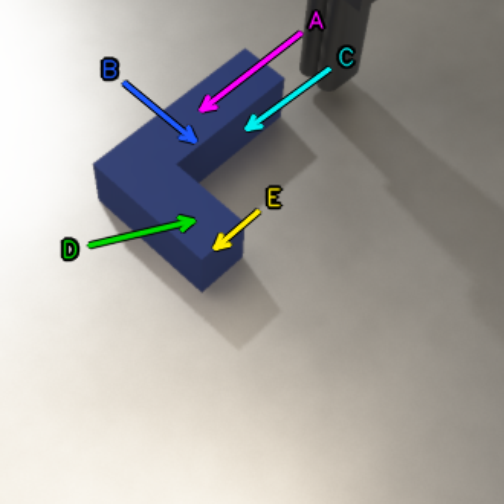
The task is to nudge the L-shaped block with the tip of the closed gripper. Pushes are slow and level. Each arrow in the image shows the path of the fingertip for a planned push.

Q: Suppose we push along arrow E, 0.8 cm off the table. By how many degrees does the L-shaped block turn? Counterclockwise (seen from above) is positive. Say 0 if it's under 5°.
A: -20
